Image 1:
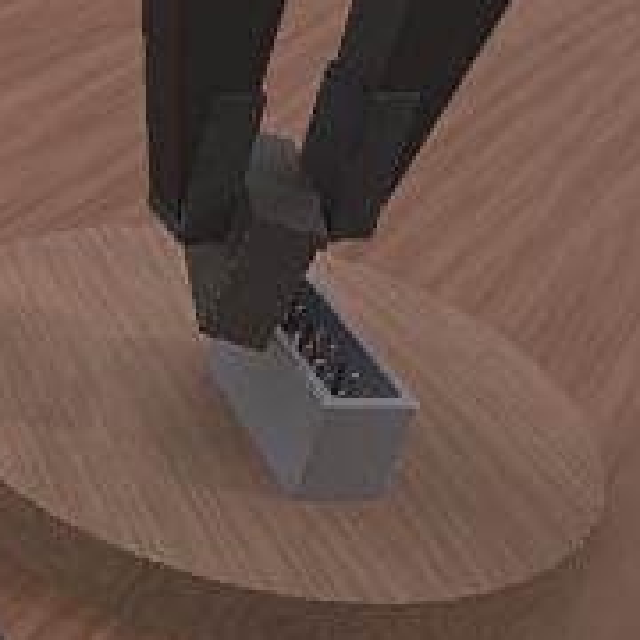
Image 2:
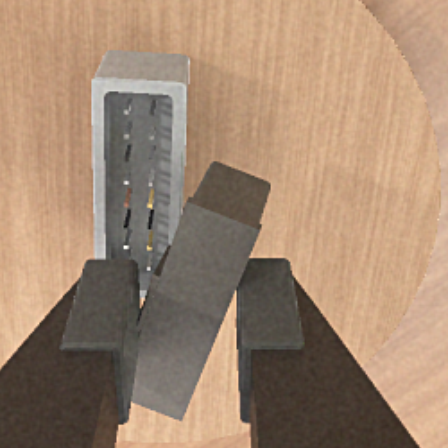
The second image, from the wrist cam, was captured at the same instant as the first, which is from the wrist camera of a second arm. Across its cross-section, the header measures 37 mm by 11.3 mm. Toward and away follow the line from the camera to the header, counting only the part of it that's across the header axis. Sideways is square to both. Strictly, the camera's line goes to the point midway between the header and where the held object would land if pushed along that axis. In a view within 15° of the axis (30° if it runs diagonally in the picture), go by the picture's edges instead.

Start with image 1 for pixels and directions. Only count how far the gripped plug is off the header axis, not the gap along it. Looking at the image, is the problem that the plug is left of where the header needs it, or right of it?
It's left of it.
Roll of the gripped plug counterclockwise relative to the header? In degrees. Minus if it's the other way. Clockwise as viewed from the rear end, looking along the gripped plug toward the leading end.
-15.2
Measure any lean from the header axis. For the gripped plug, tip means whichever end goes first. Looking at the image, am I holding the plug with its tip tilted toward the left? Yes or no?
Yes
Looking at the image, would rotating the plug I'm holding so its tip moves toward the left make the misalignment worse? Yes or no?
Yes
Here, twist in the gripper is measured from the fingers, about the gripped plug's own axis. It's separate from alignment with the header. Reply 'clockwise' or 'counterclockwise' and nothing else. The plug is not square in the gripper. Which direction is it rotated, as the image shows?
clockwise
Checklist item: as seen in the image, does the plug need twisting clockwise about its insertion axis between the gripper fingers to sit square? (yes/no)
No
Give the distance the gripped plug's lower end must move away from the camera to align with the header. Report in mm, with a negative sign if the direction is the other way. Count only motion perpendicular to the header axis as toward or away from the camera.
-2.9
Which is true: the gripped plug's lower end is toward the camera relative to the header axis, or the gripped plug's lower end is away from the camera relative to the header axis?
Away
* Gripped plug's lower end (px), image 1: (219, 288)
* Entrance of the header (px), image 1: (317, 332)
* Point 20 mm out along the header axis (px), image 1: (354, 220)
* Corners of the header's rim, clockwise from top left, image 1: (241, 275), (304, 275), (404, 397), (333, 397)
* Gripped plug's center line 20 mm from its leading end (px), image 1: (272, 181)
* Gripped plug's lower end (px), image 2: (208, 261)
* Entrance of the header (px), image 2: (137, 198)
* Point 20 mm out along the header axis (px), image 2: (126, 252)
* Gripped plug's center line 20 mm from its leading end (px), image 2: (185, 317)
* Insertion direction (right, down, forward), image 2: [0.00, -0.51, 0.86]
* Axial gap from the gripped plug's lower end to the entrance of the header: 1.9 mm
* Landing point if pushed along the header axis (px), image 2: (208, 256)
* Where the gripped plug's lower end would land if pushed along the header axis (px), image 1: (217, 298)
